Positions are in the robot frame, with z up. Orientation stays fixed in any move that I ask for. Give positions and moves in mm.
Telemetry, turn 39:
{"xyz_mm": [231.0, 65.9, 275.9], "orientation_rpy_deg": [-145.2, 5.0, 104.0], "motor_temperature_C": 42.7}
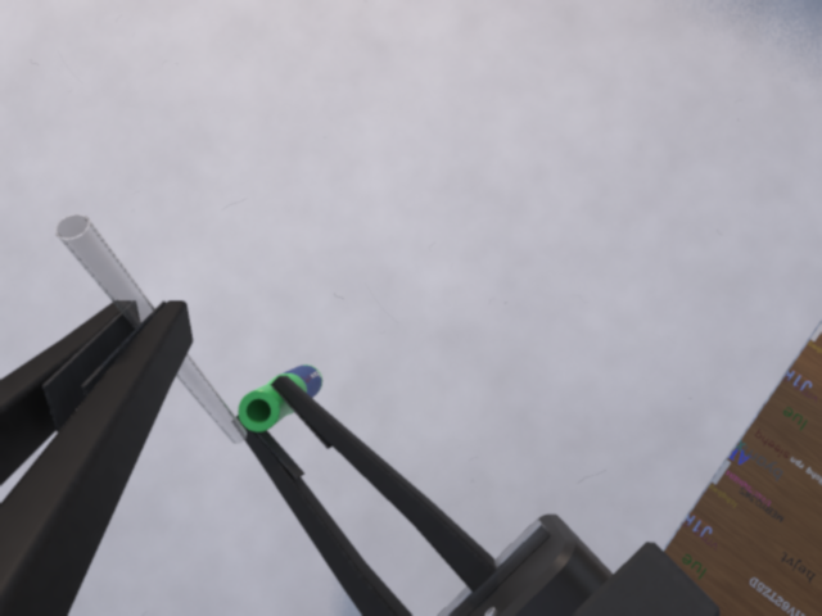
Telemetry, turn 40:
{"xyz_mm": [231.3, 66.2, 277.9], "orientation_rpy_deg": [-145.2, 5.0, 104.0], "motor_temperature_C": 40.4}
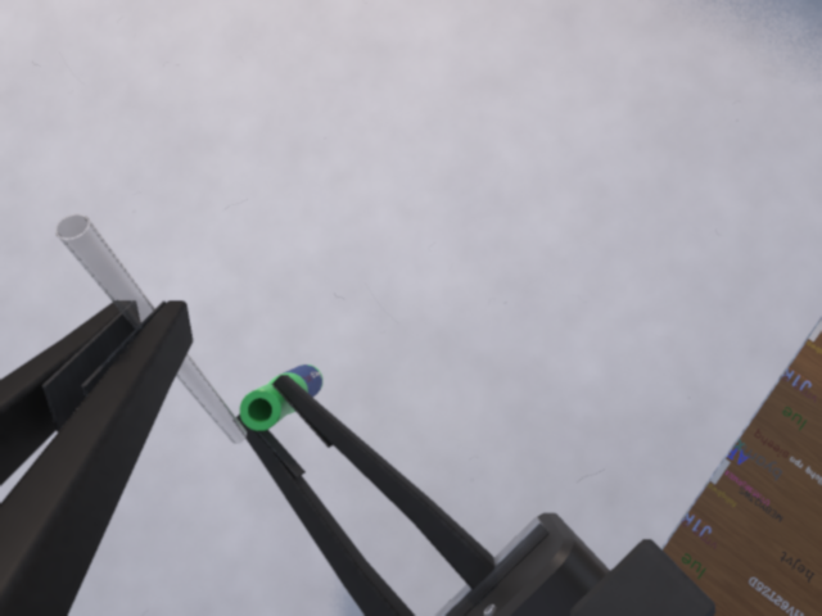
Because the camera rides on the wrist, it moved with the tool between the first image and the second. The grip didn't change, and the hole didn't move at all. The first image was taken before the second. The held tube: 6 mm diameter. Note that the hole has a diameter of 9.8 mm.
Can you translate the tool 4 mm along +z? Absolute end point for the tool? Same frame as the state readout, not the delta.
[231.3, 66.2, 281.9]

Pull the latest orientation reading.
[-145.2, 5.0, 104.0]
